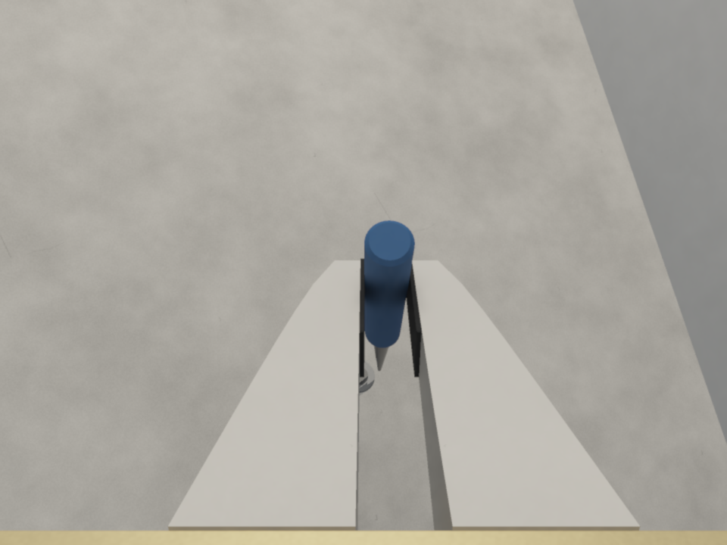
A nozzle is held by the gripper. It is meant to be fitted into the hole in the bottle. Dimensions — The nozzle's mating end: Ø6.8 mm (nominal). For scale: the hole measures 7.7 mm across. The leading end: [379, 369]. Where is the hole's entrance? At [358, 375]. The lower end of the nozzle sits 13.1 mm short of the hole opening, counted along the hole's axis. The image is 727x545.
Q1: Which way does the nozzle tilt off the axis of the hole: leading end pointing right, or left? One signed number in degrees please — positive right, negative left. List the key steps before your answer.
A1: Leading end at [379, 369]
50 mm back along its center line: [382, 330]
If it were straight, that would be at [426, 333]
The difference has a component of 41.9 px left
At about 3.09 px/mm, that's 41.9 / 3.09 = 13.6 mm
Its rear end leans asin(13.6 / 50) = 16° that way, so its leading end points right
Answer: +16

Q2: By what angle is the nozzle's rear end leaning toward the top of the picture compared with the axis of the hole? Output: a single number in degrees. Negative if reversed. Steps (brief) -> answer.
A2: Leading end at [379, 369]
50 mm back along its center line: [382, 330]
If it were straight, that would be at [426, 333]
The difference has a component of 1.3 px toward the top of the picture
At about 3.13 px/mm, that's 1.3 / 3.13 = 0.4 mm
Its rear end leans asin(0.4 / 50) = 0° that way
Answer: 0
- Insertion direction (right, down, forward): [-0.27, 0.36, 0.89]
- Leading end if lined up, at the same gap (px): [367, 367]
